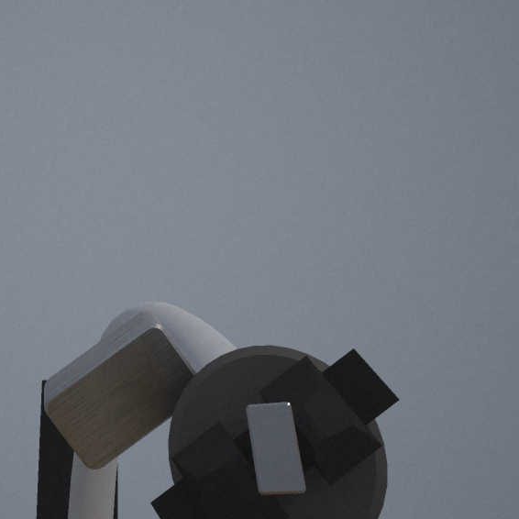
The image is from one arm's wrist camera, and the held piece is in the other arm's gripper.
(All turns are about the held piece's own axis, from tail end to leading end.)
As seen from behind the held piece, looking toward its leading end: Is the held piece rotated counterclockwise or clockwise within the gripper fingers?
counterclockwise

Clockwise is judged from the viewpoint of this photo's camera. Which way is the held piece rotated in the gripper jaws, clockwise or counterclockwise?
clockwise
